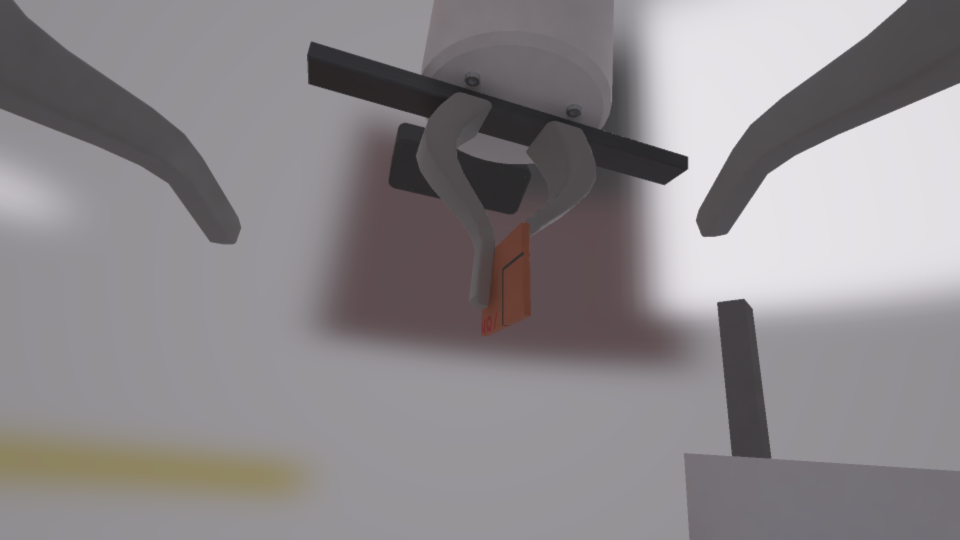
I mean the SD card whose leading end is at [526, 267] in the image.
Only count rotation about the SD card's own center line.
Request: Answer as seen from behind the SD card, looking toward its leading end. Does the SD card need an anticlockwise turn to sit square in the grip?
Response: yes

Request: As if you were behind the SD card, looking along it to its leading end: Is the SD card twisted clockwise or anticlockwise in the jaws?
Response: clockwise
